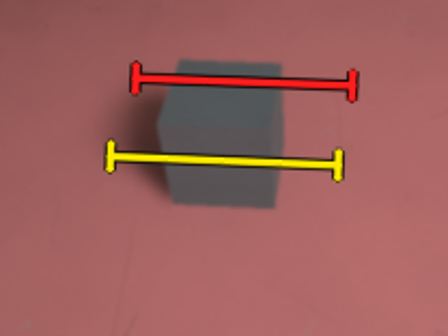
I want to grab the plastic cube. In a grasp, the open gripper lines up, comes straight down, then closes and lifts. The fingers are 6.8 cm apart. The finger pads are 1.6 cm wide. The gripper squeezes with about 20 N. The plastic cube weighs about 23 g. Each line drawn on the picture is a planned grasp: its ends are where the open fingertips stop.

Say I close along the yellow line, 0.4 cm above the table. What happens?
It's held firmly, and lifts cleanly.
